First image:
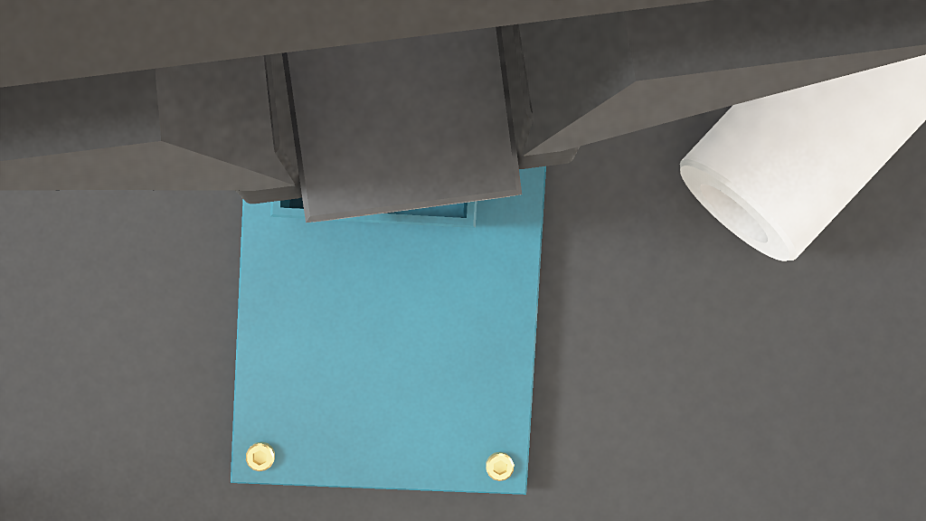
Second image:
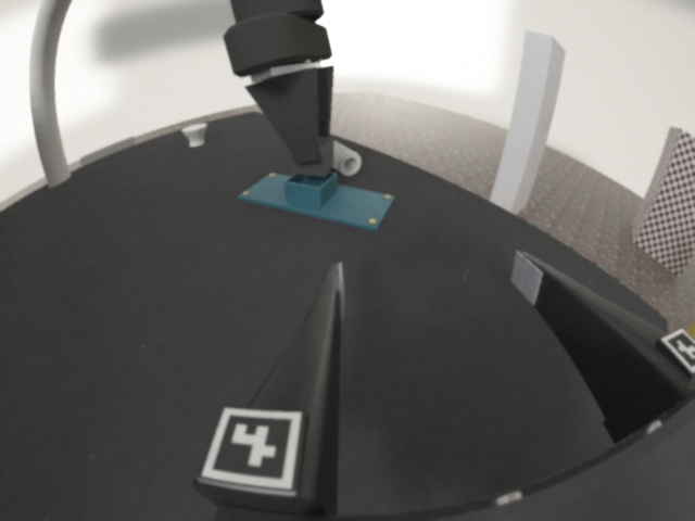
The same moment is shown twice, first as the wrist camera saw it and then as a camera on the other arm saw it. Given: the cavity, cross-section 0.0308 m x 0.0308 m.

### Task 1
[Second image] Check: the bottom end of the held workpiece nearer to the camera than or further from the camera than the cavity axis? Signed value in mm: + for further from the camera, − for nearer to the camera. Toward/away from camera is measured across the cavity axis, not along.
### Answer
3.4
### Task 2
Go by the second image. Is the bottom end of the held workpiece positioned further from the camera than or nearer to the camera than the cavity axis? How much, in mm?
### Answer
3.4 mm further
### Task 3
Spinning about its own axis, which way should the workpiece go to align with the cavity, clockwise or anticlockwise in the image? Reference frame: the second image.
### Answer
It should go clockwise.
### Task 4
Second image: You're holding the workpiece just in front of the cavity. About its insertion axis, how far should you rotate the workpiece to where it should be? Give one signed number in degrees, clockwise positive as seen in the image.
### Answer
+11°
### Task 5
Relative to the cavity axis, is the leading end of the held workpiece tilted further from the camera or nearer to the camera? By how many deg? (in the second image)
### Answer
0°
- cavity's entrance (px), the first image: [378, 119]
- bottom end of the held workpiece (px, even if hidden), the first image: [402, 118]
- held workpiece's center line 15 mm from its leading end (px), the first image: [401, 107]
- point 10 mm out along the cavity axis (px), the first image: [376, 112]
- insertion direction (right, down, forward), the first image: [-0.05, -0.05, 1.00]
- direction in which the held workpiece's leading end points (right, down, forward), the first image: [-0.05, -0.05, 1.00]
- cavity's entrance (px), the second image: [311, 177]
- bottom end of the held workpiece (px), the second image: [313, 169]
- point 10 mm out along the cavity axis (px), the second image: [310, 166]
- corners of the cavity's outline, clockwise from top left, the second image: [286, 181], [304, 168], [335, 173], [319, 187]
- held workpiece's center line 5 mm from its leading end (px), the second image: [313, 163]
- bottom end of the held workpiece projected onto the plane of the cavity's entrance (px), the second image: [313, 175]
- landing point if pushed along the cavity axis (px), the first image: [403, 122]
